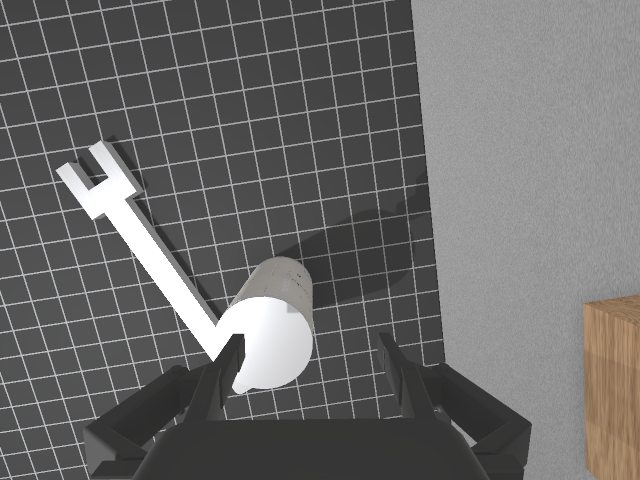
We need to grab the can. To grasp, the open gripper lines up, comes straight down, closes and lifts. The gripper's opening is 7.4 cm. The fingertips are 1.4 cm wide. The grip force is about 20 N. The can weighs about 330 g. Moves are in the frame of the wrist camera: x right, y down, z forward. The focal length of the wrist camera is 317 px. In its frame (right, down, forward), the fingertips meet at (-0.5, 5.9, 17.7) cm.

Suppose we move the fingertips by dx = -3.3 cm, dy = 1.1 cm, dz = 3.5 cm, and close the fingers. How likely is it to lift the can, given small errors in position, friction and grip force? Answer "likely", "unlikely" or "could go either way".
could go either way

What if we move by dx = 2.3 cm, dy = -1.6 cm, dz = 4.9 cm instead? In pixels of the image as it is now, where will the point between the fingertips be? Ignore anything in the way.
(345, 299)

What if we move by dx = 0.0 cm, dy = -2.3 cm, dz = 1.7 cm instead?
(312, 297)

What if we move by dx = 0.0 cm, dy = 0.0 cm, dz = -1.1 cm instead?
(311, 351)

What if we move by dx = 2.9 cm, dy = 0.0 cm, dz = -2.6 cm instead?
(371, 363)

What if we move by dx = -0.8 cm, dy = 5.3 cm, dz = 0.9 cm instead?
(297, 429)

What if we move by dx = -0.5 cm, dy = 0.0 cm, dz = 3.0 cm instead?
(305, 329)

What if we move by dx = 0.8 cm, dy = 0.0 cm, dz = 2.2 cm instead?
(325, 333)
